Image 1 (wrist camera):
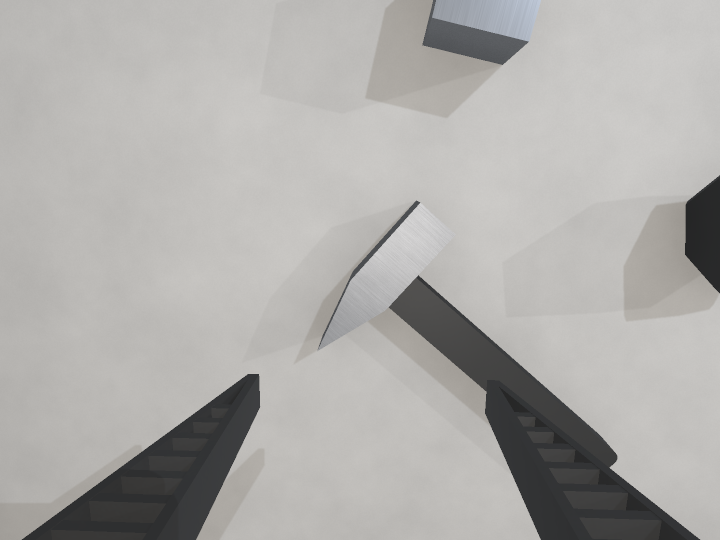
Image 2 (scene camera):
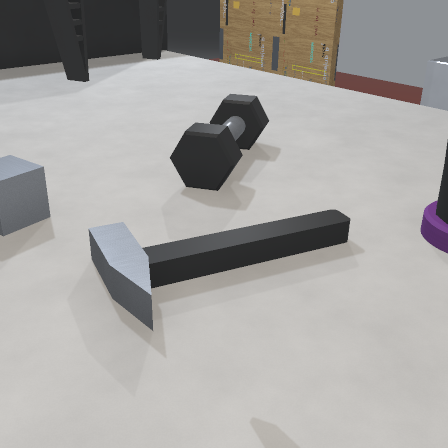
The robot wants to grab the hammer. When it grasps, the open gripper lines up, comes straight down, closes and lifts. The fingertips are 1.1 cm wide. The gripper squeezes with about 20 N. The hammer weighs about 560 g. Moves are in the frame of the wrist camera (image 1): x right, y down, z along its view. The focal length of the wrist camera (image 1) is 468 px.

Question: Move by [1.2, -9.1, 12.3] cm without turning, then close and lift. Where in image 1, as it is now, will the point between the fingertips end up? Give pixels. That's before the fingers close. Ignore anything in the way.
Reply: [386, 183]

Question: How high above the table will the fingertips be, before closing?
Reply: 1.8 cm

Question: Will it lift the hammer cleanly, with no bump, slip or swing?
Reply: No

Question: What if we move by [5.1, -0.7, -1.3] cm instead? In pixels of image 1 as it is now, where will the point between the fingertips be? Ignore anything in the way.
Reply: [546, 382]

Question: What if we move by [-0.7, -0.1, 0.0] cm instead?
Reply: [349, 391]
